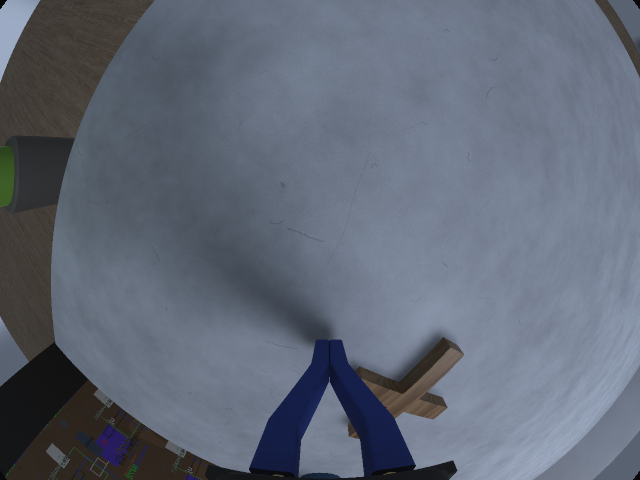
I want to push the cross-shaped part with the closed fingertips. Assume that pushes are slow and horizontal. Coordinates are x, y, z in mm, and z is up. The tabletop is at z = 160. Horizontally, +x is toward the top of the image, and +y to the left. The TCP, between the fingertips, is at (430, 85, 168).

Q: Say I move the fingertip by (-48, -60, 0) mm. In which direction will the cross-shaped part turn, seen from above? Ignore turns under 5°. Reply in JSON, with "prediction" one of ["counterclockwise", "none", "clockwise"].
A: {"prediction": "none"}

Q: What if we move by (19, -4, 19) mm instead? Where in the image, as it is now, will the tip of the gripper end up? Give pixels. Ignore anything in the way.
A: (338, 344)
